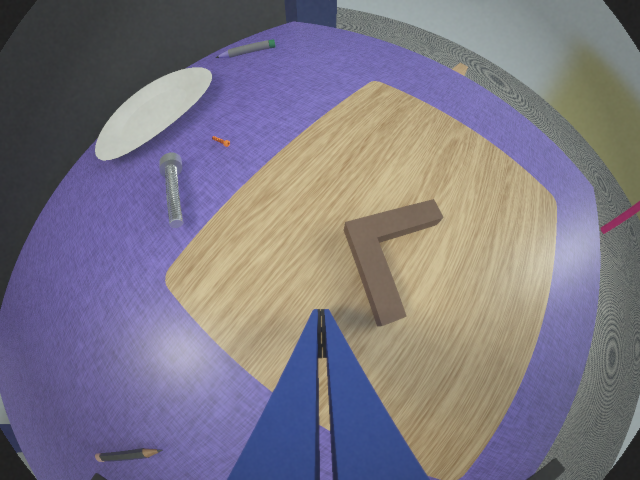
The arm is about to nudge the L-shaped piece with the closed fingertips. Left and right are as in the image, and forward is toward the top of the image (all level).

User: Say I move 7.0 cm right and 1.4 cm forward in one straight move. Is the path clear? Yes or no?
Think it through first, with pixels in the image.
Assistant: Path of the gripper's tip: [321, 320] to [429, 293]
Height above the table: 0.8 cm to 0.8 cm
After 2.8 cm, a finger hits the L-shaped piece at [374, 299].
Answer: No
